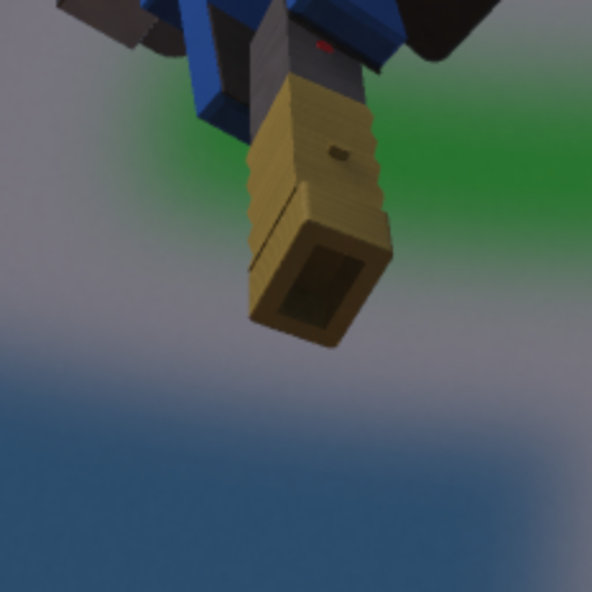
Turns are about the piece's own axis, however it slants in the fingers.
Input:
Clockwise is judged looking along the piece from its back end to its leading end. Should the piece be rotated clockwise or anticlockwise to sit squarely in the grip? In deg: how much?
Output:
Anticlockwise, 12°
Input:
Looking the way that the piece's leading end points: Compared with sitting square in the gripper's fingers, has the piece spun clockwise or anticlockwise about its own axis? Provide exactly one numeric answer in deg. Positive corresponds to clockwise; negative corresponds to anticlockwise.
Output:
12
